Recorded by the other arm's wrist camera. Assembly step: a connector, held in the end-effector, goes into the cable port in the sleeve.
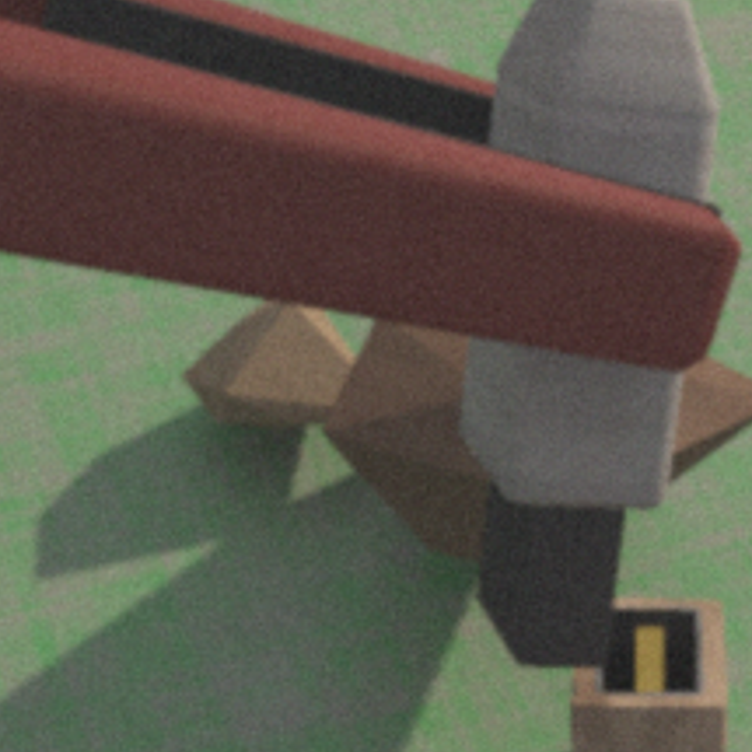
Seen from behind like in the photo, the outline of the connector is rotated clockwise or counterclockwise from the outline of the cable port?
counterclockwise

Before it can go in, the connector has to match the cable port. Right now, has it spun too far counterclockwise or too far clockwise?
counterclockwise

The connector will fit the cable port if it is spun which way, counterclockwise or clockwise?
clockwise

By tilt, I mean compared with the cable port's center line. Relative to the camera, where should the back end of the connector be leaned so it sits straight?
Toward the camera

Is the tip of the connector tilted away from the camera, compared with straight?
No

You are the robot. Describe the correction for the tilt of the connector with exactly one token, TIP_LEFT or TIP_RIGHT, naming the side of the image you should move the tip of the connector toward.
TIP_RIGHT

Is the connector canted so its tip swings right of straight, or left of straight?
Left

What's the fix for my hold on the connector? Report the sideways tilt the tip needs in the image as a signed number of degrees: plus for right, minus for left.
7°

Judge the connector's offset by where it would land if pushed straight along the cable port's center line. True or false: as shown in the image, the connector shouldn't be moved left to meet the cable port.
True

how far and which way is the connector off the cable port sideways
8 mm left
